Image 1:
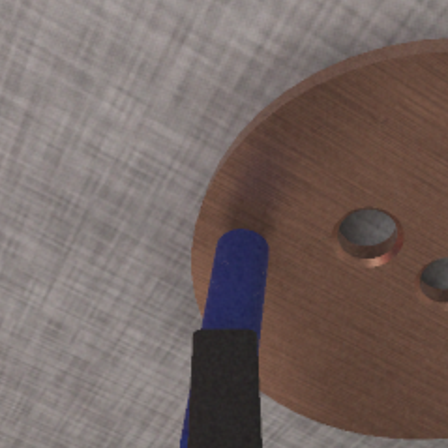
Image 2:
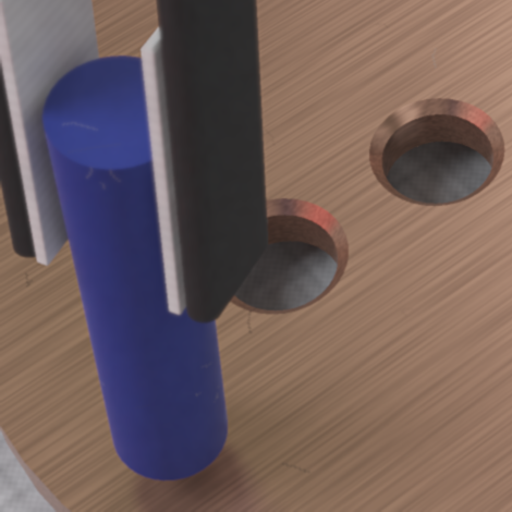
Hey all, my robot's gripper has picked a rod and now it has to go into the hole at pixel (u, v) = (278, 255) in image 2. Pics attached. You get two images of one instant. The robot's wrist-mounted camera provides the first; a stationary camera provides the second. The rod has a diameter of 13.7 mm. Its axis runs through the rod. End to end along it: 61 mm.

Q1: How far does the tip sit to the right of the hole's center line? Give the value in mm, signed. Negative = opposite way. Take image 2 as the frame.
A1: -18.5

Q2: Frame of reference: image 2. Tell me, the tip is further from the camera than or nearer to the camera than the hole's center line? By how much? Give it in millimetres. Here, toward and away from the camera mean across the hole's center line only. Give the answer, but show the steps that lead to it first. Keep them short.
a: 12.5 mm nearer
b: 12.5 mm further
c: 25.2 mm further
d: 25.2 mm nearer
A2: Image 2: tip at [170, 429], hole at [278, 255]
Image 1: tip at [242, 250], hole at [367, 238]
Let g be the gap along the axis, d the offset away from image 2's camera, and s the offset to the right in image 2
s ≈ -18.5 mm
In image 2 it looks -17.6 mm out along the axis: 0.58 g + 0.81 d + 0.05 s = -17.6
In image 1 it looks 1.8 mm out along the axis: 0.56 g - 0.44 d + 0.7 s = 1.8
Solving: g = 6.5 mm, d = -25.2 mm
Final answer: d

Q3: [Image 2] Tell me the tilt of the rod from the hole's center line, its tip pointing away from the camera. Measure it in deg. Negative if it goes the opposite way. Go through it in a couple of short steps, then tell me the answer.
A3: Tip at [170, 429]
50 mm back along its center line: [128, 182]
If it were straight, that would be at [85, 179]
The difference has a component of 12.4 px nearer to the camera
At about 7.9 px/mm, that's 12.4 / 7.9 = 1.6 mm
Its back end leans asin(1.6 / 50) = 2° that way, so its tip points further from the camera
Final answer: 2

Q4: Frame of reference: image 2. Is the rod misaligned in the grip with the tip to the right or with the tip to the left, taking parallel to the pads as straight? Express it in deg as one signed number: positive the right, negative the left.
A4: -3
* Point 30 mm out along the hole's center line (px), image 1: [368, 313]
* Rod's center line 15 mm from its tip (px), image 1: [236, 290]
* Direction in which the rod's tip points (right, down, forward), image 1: [0.11, -0.73, 0.68]
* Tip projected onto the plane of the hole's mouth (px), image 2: [179, 456]
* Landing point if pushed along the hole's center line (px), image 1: [245, 235]
